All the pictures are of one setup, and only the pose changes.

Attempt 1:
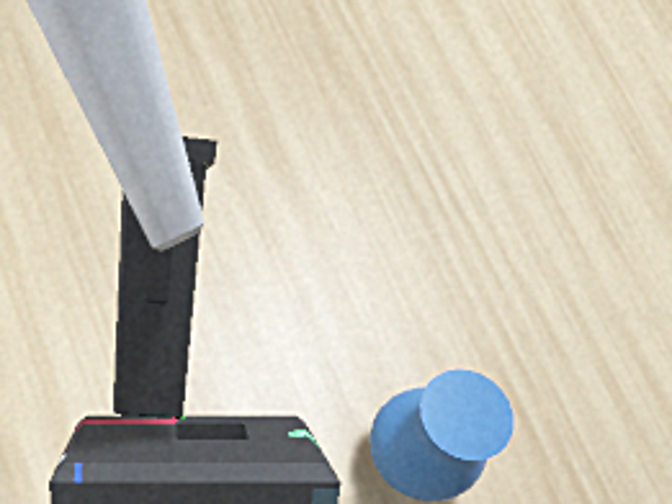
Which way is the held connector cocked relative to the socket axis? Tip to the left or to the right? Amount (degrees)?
Left, 5.1°
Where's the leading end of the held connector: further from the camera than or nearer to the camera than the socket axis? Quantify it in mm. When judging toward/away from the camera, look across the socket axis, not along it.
Nearer, 1.8 mm
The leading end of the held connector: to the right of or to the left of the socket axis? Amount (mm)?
Left, 8.0 mm
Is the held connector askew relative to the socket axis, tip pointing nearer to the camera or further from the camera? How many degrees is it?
Nearer, 1.6°
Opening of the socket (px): (211, 431)

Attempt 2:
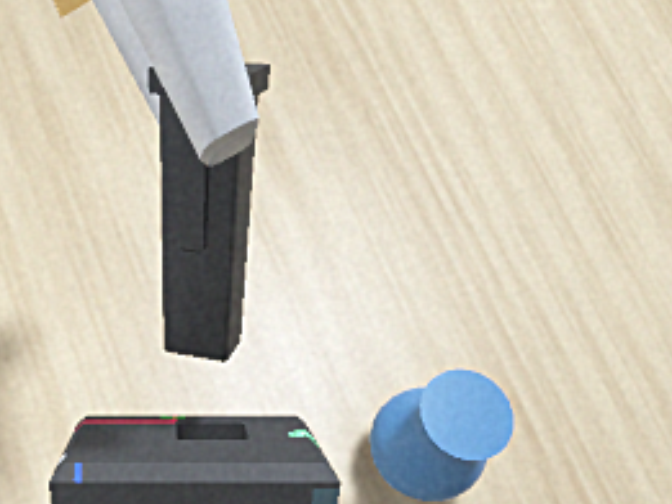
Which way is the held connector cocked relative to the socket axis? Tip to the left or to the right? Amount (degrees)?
Left, 0.8°
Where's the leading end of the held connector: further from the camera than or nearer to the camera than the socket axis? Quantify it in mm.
Further, 3.6 mm
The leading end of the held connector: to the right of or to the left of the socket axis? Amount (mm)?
Left, 1.4 mm
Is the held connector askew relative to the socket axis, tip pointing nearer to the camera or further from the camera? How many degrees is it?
Further, 15.6°
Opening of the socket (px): (211, 431)

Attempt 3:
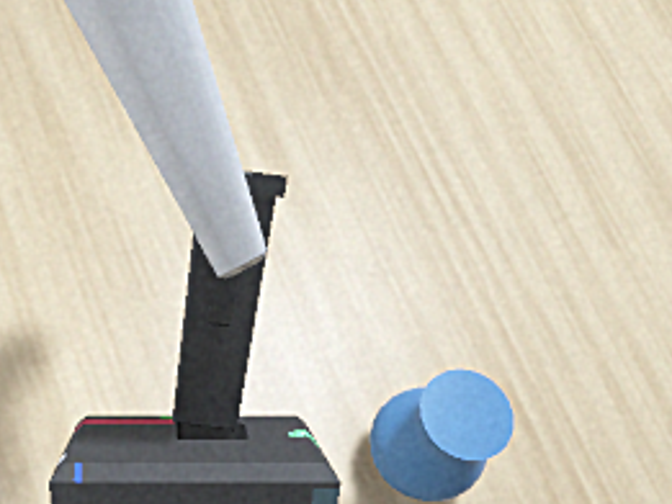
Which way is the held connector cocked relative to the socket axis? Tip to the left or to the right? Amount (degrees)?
Left, 6.7°
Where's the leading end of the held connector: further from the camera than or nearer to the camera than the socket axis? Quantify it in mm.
Further, 2.9 mm
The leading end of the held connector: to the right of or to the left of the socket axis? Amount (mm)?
Left, 1.0 mm
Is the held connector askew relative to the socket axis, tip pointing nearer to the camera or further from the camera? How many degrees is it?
Further, 2.5°
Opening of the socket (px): (211, 431)

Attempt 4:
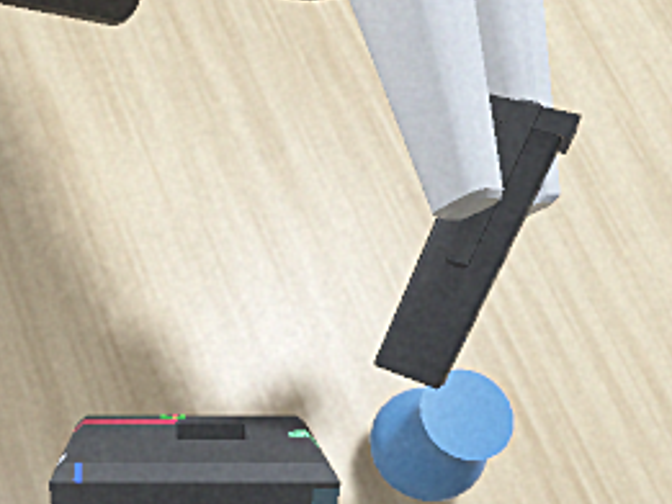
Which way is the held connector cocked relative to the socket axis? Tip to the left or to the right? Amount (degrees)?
Left, 16.3°
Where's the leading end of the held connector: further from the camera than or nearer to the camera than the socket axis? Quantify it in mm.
Further, 5.8 mm
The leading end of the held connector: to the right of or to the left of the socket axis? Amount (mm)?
Right, 23.7 mm
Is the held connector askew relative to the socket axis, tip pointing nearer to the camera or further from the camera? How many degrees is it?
Nearer, 4.0°
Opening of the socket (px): (211, 431)

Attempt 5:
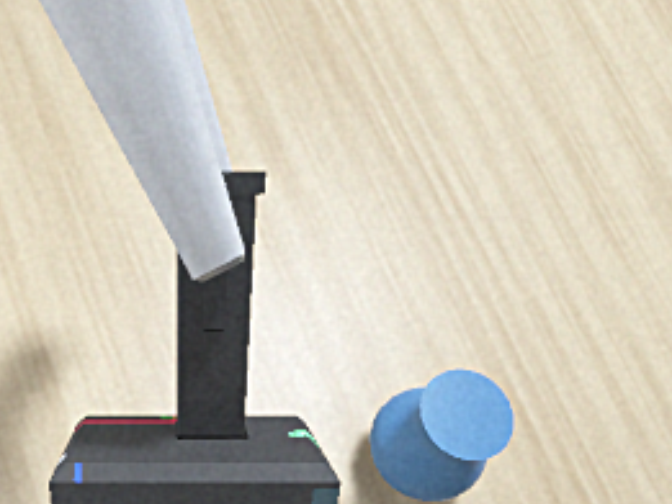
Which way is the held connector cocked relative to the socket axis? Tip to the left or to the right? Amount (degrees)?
Left, 0.1°
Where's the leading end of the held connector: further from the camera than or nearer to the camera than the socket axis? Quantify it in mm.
Nearer, 0.1 mm
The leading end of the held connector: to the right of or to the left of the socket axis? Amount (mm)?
Left, 0.3 mm
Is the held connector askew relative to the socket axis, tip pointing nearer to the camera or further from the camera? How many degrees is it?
0.0°
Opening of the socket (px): (211, 431)

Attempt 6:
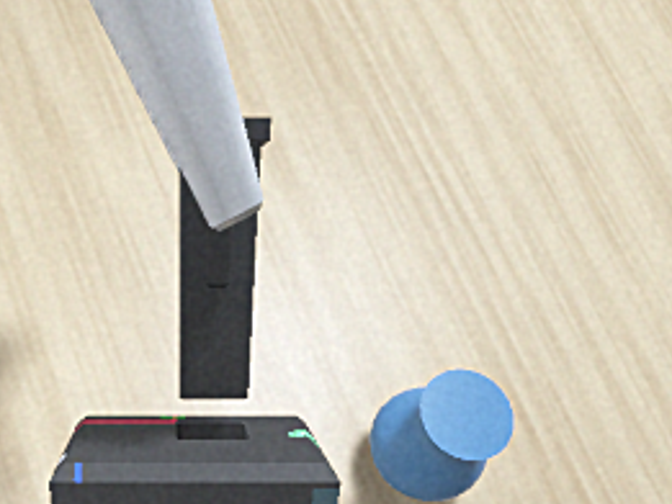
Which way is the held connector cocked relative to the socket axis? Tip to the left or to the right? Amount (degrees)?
0.0°
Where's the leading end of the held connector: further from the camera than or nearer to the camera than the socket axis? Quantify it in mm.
0.0 mm
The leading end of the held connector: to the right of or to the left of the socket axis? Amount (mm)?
0.0 mm
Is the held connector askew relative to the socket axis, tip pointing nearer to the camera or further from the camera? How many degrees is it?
0.0°
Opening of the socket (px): (211, 431)
